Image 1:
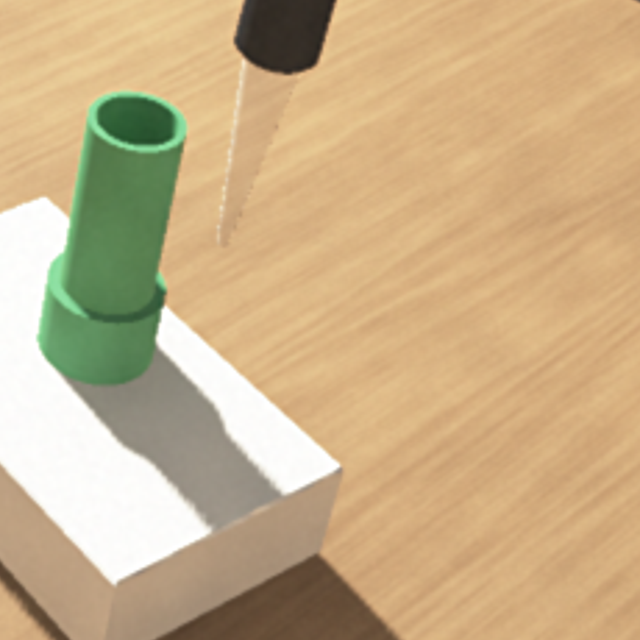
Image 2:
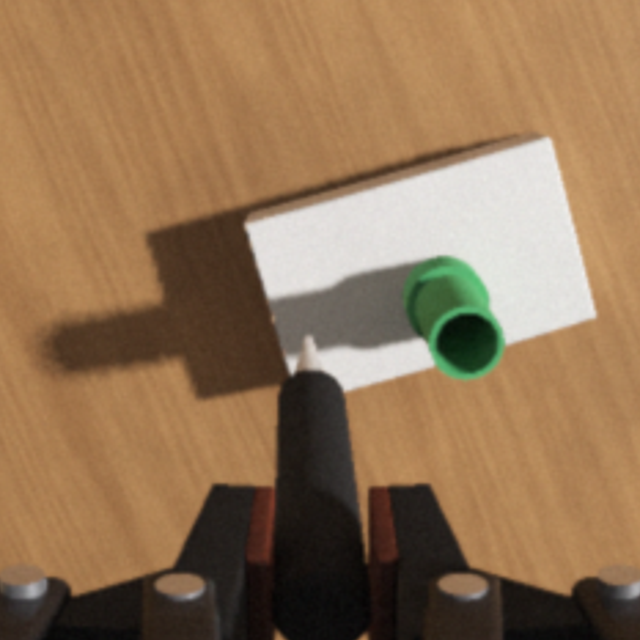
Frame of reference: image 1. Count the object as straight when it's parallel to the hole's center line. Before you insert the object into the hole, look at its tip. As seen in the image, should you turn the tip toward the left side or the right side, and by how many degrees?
The right side, 2 degrees

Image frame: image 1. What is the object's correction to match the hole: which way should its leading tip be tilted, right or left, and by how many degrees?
Right, 2 degrees

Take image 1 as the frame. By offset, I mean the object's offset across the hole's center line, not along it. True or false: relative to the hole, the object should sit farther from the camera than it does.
True

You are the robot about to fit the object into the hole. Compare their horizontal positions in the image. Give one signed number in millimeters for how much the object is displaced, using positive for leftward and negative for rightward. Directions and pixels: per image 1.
-15.6 mm

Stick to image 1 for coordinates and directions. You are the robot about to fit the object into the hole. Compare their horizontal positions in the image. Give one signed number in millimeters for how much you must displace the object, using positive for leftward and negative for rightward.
+15.6 mm

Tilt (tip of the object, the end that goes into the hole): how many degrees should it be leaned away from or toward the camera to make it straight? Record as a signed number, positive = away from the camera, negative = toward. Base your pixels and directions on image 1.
3°

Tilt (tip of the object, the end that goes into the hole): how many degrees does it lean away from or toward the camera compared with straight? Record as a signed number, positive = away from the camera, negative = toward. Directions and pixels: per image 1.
-3°

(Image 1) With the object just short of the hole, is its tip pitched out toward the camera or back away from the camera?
Out toward the camera
